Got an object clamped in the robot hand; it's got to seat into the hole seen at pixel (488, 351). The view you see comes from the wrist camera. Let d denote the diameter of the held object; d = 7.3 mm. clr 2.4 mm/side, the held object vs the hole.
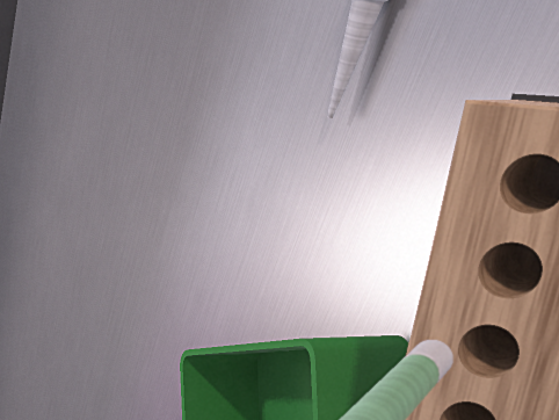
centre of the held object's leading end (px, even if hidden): (433, 356)
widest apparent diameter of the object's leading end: 30 px
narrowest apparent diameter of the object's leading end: 26 px
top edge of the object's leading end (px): (435, 343)
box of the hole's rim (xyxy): [458, 324, 519, 377]
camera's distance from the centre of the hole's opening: 22.0 cm
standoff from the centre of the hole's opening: 30.7 mm
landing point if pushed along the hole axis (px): (470, 326)
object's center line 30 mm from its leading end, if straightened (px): (386, 395)
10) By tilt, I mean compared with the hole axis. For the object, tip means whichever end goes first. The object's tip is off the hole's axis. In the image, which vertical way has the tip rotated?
Up
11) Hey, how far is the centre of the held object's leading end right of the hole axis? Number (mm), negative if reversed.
-4.2
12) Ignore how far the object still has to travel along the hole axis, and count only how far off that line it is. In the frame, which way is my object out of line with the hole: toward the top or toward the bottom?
top
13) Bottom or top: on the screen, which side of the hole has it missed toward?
top
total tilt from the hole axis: 3°
